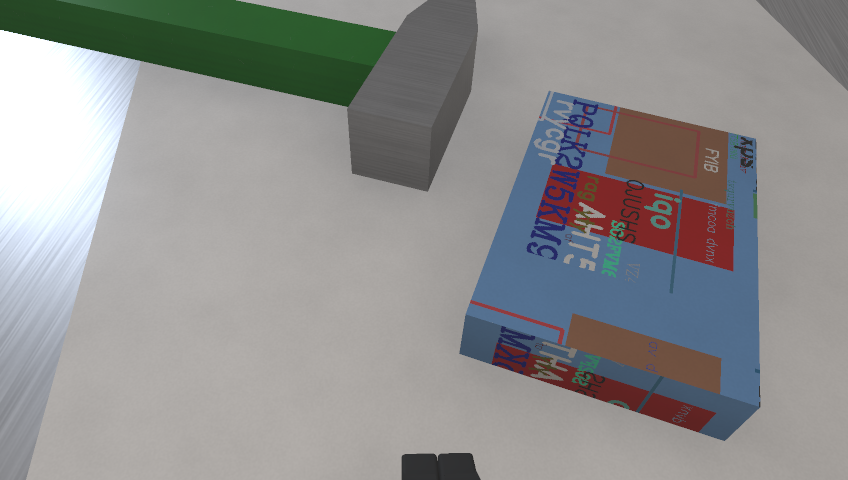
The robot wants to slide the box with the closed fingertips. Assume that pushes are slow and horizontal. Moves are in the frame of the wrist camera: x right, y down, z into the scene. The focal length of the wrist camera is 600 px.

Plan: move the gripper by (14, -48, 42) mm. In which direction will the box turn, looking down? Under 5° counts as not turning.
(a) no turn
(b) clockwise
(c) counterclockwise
b

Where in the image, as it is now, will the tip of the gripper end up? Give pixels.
(479, 262)

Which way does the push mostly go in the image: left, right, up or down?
up

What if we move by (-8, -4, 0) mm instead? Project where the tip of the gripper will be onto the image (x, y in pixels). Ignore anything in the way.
(402, 448)

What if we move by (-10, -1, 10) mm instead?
(398, 448)
